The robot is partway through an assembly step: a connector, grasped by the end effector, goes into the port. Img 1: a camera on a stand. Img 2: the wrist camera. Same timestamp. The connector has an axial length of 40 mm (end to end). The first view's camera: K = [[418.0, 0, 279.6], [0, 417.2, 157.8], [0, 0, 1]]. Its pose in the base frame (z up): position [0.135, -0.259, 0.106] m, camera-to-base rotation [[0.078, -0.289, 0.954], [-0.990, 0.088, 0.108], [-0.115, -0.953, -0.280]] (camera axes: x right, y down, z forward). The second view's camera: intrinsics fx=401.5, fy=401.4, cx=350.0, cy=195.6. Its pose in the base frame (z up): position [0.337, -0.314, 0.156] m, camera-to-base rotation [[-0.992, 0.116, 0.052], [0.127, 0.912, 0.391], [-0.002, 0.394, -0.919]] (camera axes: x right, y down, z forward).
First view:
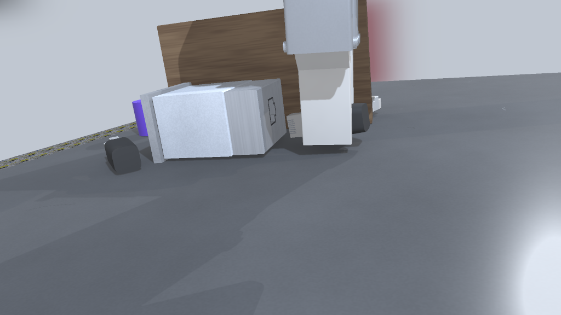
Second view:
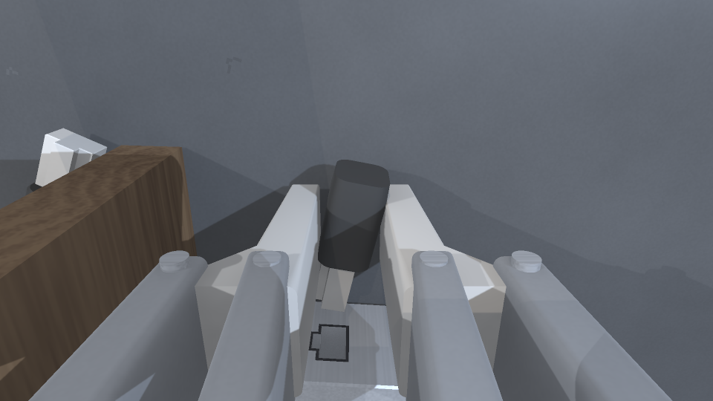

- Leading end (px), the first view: (290, 125)
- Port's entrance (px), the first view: (271, 111)
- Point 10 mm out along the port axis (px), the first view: (290, 109)
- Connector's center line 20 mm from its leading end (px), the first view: (326, 121)
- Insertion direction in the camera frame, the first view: [-0.96, 0.03, 0.29]
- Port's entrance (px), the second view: (333, 342)
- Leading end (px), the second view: (333, 296)
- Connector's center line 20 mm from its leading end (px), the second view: (346, 240)
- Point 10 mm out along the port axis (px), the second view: (335, 313)
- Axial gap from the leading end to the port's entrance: 9.1 mm
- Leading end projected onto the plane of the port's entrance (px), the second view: (331, 321)
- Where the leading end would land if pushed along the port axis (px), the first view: (274, 126)
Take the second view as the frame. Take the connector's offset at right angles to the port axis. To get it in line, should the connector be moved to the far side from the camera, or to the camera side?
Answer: To the camera side, 8.5 mm.
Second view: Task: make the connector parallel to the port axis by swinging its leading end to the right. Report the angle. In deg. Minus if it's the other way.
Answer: +7
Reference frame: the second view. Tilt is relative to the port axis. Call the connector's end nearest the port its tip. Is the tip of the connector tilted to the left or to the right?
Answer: The tip is tilted to the left.
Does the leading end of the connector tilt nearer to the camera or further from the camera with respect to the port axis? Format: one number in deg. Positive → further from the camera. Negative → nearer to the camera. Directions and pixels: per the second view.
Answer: +5
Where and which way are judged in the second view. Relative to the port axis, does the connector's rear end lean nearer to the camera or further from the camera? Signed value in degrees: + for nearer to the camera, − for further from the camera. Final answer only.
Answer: +5
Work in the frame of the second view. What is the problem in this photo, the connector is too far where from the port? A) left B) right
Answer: A
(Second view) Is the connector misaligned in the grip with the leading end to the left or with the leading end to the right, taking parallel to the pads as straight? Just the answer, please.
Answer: Left
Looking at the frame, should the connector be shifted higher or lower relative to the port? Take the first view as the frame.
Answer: Higher
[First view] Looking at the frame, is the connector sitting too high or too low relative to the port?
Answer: Too low
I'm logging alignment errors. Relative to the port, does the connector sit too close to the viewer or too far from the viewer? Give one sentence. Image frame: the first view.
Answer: It sits too far from the viewer.
